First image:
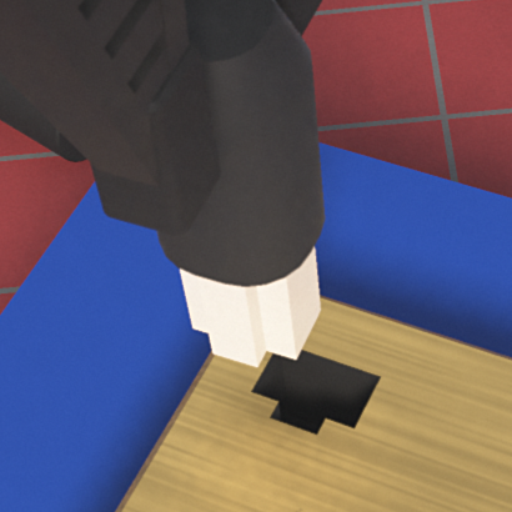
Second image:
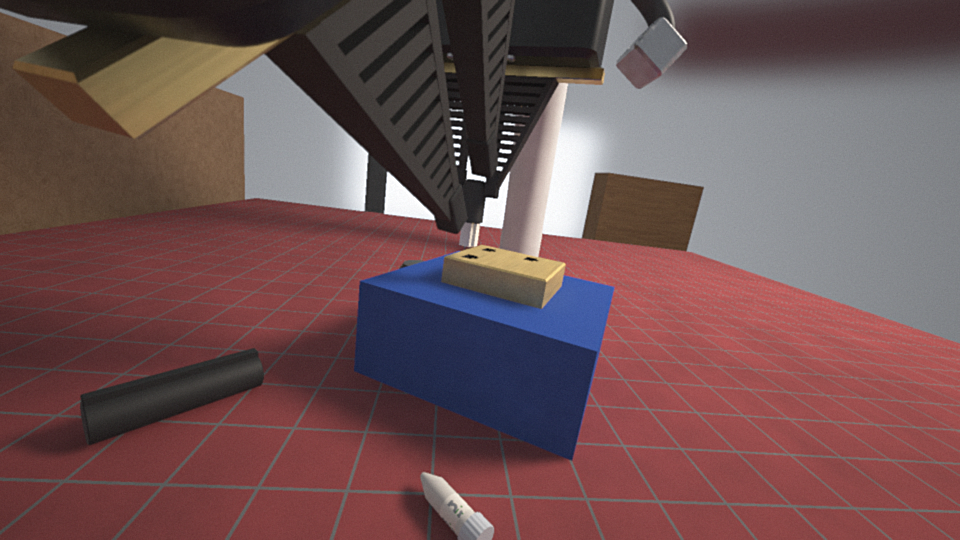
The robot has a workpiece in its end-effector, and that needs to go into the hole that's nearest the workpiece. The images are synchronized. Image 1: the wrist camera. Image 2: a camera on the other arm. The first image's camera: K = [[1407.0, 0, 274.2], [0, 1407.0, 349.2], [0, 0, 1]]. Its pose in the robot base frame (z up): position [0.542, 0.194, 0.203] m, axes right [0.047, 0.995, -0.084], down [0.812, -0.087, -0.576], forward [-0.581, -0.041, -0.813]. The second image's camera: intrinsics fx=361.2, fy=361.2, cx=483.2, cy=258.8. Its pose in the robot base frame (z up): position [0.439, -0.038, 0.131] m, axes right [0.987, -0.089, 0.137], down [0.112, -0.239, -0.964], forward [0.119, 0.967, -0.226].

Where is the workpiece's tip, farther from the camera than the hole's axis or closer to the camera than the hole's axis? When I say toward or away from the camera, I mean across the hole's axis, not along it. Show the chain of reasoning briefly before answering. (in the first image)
The first image: tip at (257, 320), hole at (316, 384)
The second image: tip at (467, 244), hole at (469, 256)
Let g be the gap along the axis, d the offset away from the first image's camera, and s the offset to the right in the first image
s ≈ -5.3 mm
In the first image it looks 7.2 mm out along the axis: 0.56 g + 0.83 d + 0.03 s = 7.2
In the second image it looks 7.1 mm out along the axis: 0.97 g - 0.03 d + 0.22 s = 7.1
Solving: g = 8.6 mm, d = 3.1 mm
=> farther

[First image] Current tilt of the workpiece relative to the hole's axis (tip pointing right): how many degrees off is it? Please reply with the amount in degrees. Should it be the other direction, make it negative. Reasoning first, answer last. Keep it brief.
Tip at (257, 320)
30 mm back along its center line: (224, 114)
If it were straight, that would be at (224, 114)
The difference has a component of 0.0 px left
At about 11.6 px/mm, that's 0.0 / 11.6 = 0.0 mm
Its rear end leans asin(0.0 / 30) = 0° that way
=> 0

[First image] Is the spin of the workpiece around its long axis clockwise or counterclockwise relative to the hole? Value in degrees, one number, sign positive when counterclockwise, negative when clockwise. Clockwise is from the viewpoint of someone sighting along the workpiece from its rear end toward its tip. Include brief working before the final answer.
Across its tip, its midline runs from (206, 305) to (308, 336)
Matched to the hole, that would run from (207, 303) to (307, 337)
So it's rolled about 2° counterclockwise
=> 2
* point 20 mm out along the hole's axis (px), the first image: (303, 267)
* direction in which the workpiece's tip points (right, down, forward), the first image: [0.08, 0.58, 0.81]
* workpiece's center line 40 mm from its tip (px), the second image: (475, 181)
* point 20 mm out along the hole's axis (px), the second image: (473, 226)
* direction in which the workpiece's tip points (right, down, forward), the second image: [-0.14, 0.96, 0.23]
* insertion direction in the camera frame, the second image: [-0.14, 0.96, 0.23]
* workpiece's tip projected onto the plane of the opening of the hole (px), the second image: (465, 257)
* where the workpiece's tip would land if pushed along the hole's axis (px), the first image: (264, 367)

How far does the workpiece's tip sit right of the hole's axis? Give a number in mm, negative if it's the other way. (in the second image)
-2.3
